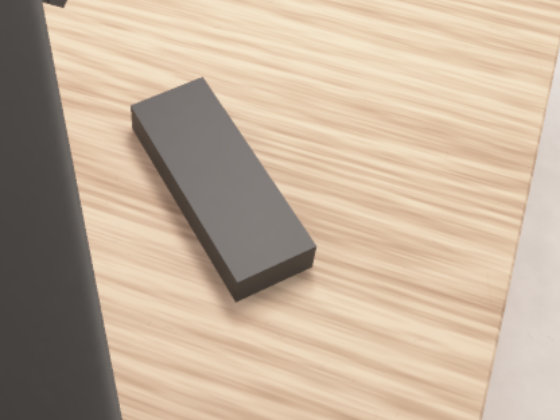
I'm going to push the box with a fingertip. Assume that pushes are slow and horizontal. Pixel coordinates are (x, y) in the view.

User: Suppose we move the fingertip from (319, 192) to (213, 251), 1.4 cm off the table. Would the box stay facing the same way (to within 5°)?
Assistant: No
